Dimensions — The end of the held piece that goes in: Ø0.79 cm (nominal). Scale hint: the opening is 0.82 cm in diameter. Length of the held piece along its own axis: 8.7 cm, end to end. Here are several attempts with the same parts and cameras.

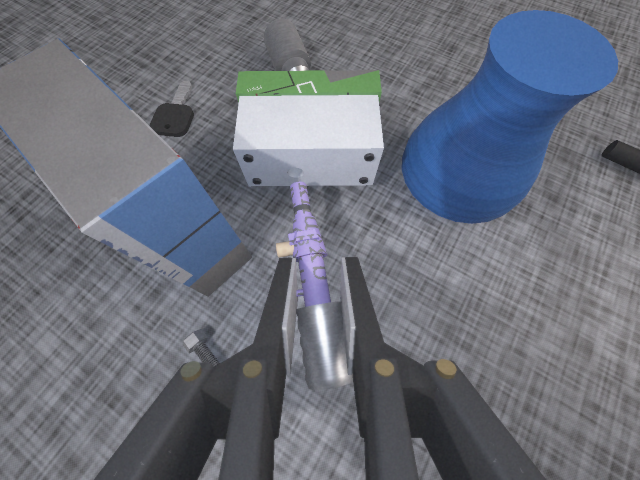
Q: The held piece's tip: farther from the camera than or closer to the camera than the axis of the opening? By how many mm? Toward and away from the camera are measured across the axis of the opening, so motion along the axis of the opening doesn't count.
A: 0 mm
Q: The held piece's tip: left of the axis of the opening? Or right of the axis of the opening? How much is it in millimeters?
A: right, 1 mm
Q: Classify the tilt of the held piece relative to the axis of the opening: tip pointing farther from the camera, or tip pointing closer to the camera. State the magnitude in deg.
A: closer, 5°

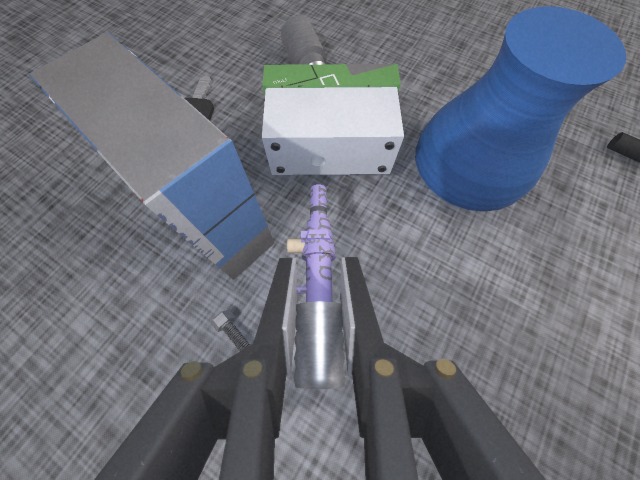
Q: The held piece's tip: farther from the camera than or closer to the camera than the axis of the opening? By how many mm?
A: 0 mm
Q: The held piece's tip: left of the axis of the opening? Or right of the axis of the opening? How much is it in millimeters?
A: 0 mm
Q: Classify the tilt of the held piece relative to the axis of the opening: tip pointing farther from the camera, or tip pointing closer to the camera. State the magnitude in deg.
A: 0°

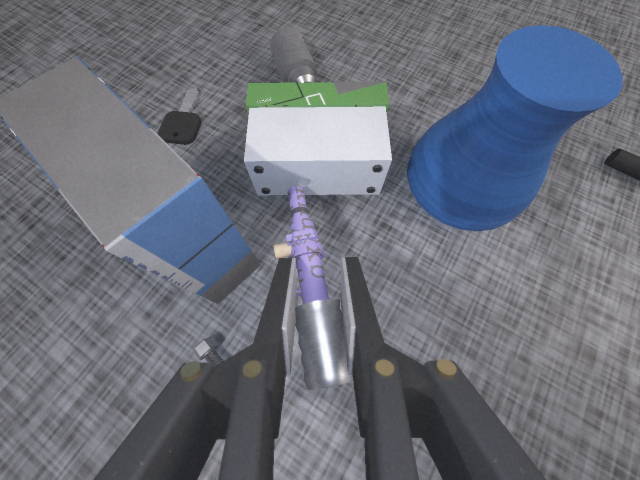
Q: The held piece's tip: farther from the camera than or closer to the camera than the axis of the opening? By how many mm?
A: farther, 1 mm
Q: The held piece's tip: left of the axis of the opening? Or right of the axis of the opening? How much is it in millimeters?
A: left, 4 mm
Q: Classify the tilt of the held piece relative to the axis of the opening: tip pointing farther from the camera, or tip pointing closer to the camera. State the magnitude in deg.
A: farther, 1°

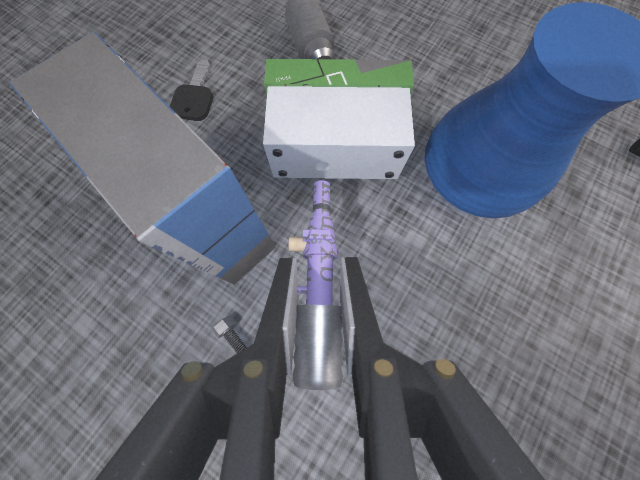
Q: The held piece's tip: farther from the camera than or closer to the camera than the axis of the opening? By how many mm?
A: 0 mm
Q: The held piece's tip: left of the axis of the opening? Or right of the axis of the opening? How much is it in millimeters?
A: 0 mm
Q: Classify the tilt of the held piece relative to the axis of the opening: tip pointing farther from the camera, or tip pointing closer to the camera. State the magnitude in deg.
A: 0°

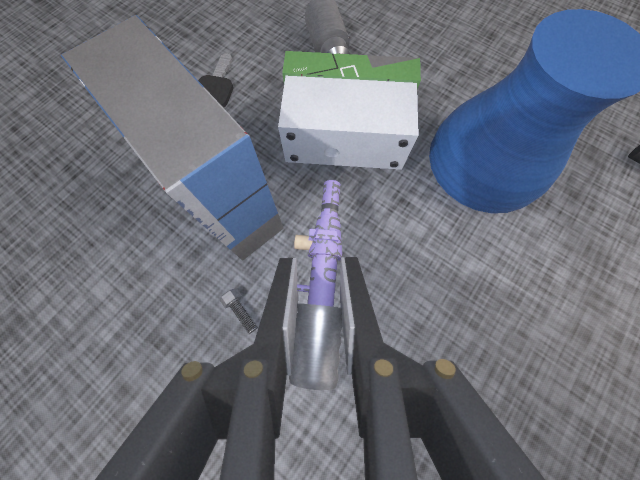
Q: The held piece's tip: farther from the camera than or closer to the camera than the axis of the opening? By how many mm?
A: closer, 7 mm
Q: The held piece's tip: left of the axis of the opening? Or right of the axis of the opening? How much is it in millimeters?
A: right, 1 mm
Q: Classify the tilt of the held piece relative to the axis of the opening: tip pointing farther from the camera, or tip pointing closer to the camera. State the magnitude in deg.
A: closer, 3°

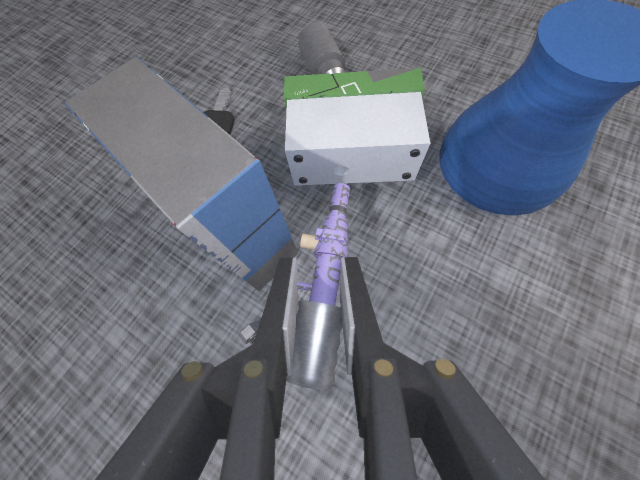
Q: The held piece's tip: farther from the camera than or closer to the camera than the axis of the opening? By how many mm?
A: closer, 3 mm
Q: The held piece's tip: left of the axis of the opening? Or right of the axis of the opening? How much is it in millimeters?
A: 0 mm
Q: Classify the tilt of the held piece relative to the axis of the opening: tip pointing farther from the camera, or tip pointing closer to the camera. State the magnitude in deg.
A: closer, 2°

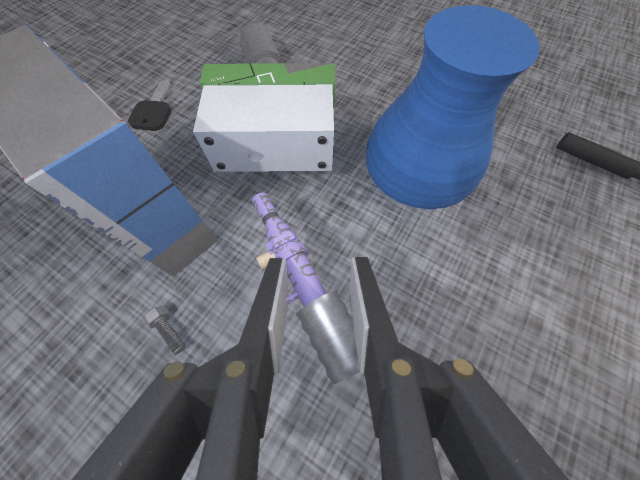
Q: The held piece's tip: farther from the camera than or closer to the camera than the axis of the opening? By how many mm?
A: closer, 1 mm
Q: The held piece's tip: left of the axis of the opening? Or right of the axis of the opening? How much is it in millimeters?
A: right, 3 mm

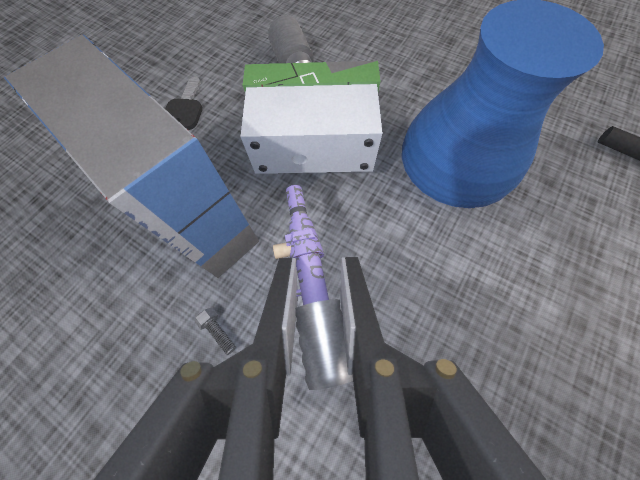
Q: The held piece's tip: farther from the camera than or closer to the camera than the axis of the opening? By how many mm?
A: closer, 1 mm
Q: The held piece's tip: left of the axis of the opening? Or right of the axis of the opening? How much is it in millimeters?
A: left, 2 mm
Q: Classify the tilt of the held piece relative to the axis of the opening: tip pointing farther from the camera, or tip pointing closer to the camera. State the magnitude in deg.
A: 0°
